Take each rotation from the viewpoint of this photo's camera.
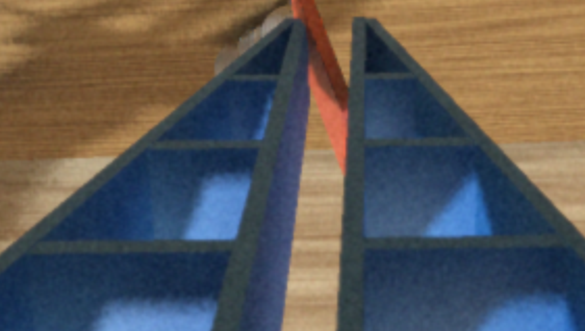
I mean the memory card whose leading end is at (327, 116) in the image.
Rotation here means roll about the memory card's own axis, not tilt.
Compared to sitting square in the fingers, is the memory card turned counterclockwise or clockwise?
counterclockwise

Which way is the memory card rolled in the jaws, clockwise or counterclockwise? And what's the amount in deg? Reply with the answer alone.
19.9° counterclockwise
